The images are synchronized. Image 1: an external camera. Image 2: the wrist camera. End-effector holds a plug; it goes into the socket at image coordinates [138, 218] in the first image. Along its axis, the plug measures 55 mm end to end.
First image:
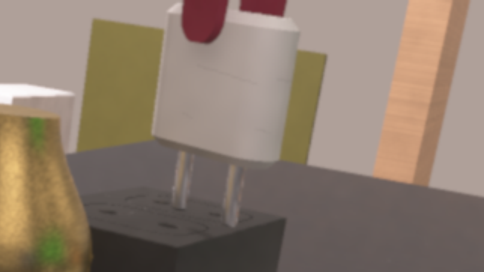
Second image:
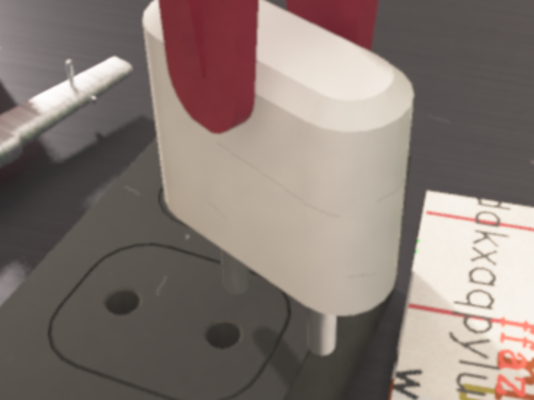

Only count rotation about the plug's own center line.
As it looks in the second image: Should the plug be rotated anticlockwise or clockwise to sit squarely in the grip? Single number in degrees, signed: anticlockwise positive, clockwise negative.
-6
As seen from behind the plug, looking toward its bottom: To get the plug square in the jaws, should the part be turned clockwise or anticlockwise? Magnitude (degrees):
6 deg clockwise
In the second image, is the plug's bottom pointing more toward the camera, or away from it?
Away
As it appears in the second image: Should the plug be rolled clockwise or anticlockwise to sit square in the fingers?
Clockwise
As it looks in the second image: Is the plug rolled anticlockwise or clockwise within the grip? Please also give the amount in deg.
6 deg anticlockwise
